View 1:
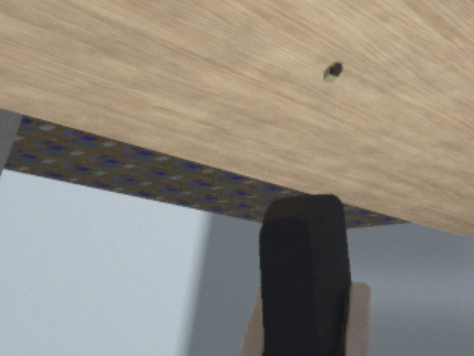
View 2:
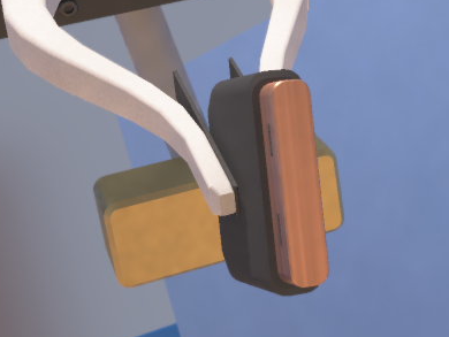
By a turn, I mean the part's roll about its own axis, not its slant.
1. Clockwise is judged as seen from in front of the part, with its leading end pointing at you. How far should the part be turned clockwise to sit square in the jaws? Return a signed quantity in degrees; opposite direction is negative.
-8
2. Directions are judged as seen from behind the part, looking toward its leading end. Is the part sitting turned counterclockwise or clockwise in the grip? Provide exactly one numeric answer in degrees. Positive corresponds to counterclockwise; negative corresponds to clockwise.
8
